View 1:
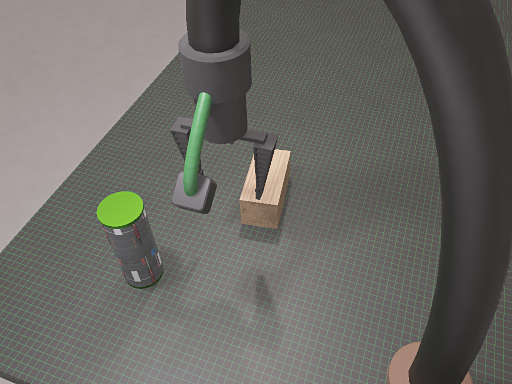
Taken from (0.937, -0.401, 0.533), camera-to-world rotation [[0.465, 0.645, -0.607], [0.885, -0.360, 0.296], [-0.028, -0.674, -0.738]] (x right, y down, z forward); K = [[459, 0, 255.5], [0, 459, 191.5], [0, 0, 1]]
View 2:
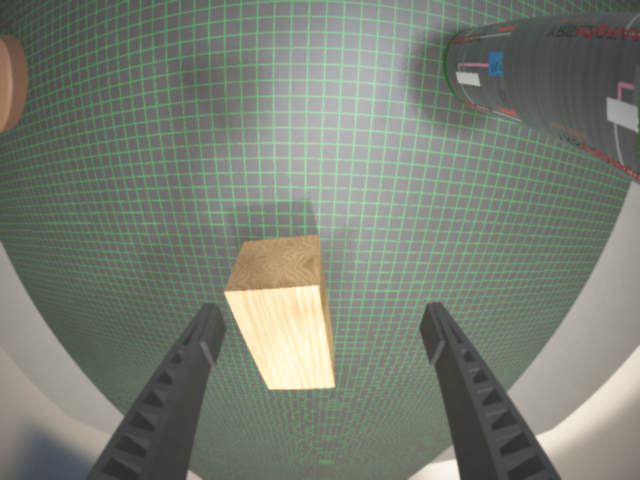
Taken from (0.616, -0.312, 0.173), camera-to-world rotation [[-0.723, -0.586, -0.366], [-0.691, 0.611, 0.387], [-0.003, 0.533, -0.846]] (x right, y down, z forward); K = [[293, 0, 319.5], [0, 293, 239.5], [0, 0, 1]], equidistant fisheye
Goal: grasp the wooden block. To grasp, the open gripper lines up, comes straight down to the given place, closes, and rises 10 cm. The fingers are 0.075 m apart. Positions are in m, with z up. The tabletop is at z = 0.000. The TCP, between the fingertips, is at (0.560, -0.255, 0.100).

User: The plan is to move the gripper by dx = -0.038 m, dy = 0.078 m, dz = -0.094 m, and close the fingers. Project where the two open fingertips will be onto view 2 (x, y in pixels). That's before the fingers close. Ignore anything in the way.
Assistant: (242, 300) and (335, 301)

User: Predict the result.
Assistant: It's held firmly, and lifts cleanly.
